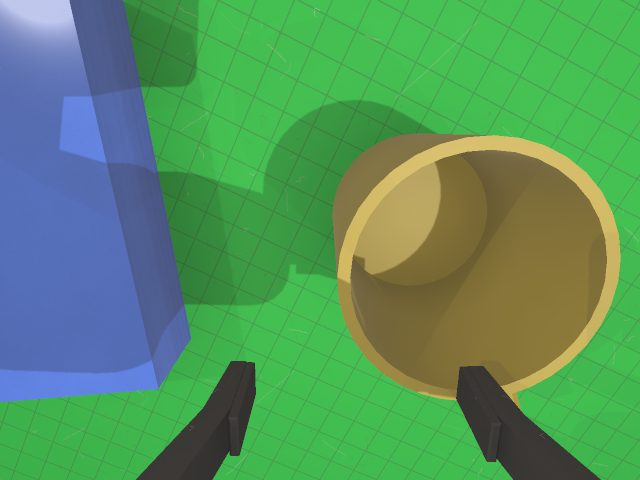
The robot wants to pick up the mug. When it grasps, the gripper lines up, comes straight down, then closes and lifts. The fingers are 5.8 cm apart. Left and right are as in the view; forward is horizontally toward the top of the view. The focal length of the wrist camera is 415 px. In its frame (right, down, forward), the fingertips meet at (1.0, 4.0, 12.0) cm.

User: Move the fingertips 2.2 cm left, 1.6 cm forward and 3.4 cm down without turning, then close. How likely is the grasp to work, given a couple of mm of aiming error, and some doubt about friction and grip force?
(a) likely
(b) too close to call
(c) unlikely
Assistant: a

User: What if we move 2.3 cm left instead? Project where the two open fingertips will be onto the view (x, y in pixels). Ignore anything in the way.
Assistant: (176, 377) and (376, 381)

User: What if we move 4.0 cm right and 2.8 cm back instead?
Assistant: (391, 459) and (583, 463)

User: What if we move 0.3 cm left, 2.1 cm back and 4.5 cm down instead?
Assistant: (268, 359) and (411, 362)
